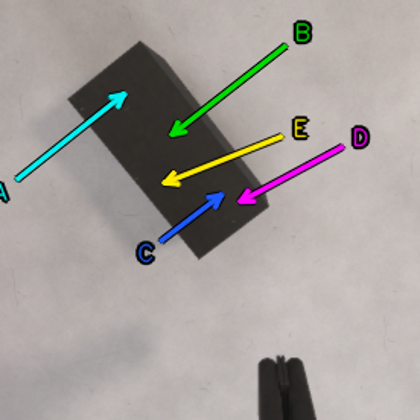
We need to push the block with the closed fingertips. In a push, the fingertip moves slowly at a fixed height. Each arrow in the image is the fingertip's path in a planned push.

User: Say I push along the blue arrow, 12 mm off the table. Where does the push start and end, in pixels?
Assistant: From (161, 240) to (221, 195)

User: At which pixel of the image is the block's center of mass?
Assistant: (180, 149)

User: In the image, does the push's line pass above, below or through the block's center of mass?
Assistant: Below it

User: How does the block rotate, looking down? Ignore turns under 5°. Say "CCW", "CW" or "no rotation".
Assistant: CCW
